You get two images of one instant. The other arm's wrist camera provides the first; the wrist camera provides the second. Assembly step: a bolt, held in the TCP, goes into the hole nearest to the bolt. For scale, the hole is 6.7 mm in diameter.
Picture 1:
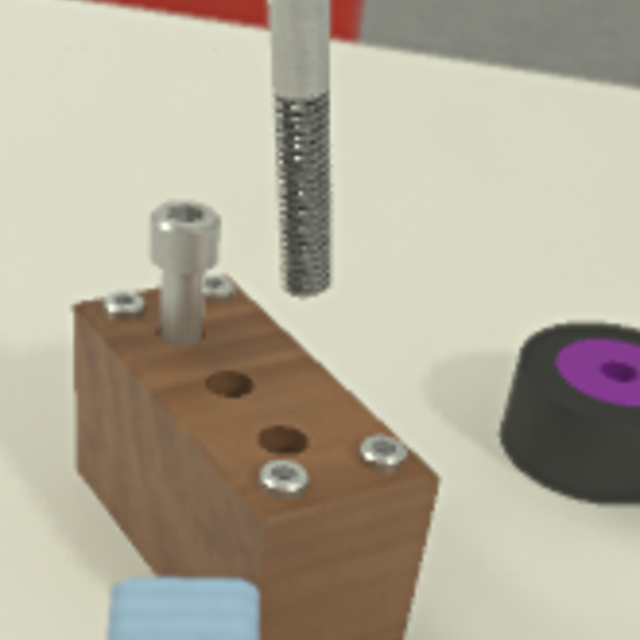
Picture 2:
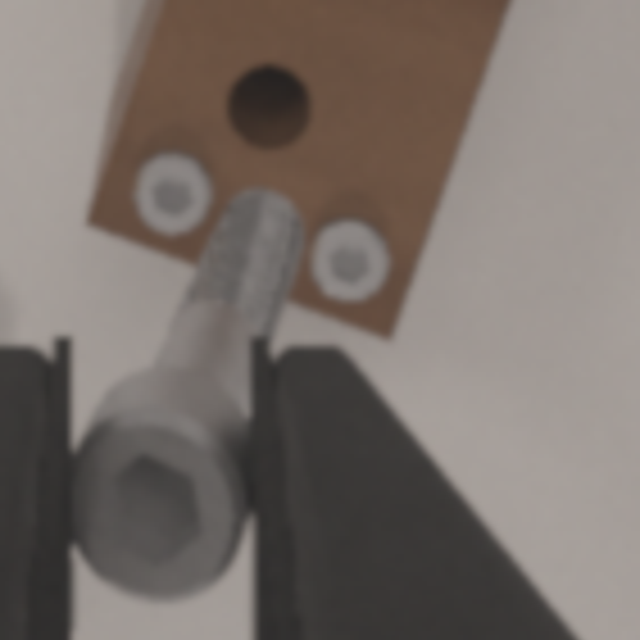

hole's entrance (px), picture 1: (283, 440)
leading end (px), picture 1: (306, 285)
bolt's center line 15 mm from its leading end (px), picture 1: (302, 150)
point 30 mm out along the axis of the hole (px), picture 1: (311, 200)
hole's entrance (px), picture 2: (269, 107)
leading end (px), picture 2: (262, 232)
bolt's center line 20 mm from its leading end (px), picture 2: (218, 343)
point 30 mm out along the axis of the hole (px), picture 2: (271, 271)
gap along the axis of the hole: 21.1 mm
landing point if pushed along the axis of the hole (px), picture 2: (262, 121)
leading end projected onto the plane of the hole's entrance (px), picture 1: (287, 445)
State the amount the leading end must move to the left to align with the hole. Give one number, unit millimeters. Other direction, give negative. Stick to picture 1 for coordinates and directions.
0.6
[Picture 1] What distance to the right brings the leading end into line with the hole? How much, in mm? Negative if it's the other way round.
-0.6
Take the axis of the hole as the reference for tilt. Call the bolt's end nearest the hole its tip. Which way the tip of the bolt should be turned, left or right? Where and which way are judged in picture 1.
It should be turned to the left.
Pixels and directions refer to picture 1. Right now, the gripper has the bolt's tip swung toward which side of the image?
Right
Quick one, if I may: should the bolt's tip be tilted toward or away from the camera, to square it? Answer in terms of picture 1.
Toward
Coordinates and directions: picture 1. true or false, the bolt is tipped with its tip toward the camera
false
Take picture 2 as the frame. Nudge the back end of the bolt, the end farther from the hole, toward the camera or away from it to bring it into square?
Away from it
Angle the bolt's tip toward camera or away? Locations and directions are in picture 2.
toward
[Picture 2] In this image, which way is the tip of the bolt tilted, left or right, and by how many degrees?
Right, 8 degrees
